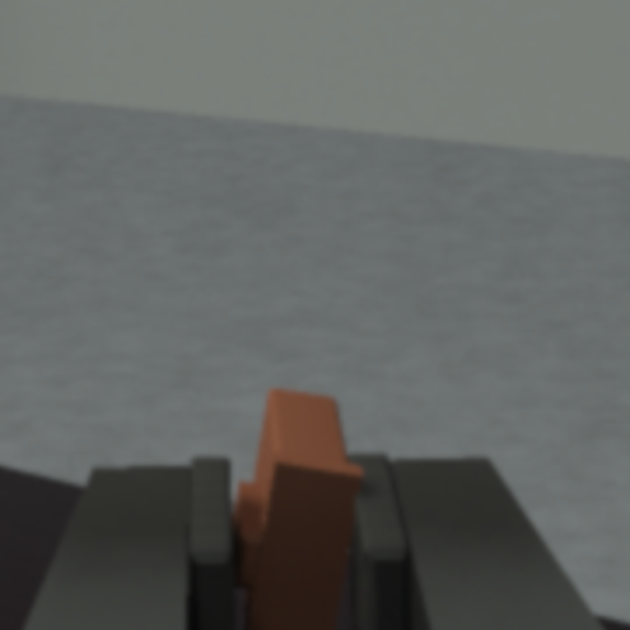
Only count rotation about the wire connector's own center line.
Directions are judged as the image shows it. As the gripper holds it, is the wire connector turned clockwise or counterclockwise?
clockwise
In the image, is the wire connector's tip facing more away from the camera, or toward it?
away
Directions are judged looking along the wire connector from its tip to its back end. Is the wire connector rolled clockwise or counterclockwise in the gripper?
counterclockwise
